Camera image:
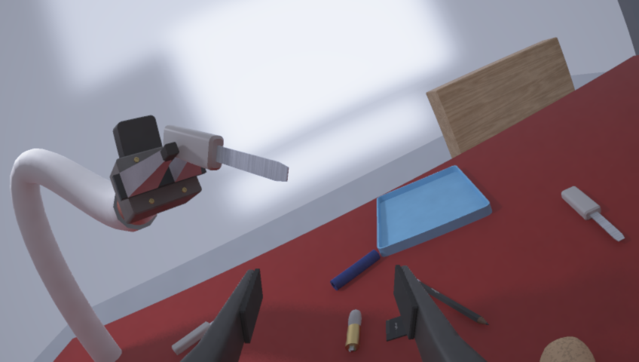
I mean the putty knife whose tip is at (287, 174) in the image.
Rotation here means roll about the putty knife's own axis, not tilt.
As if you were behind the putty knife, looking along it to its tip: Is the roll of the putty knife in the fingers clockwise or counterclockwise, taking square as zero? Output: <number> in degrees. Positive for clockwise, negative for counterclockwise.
-12
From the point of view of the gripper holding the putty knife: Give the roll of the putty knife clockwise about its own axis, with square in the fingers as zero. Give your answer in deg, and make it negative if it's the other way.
-12
